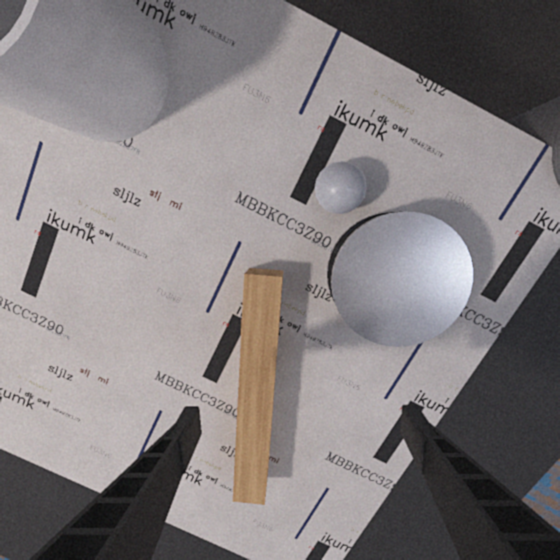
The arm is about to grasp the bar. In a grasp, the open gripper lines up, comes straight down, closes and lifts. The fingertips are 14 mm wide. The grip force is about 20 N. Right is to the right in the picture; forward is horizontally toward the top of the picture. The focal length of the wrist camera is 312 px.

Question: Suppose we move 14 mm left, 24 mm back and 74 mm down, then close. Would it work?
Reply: Yes.
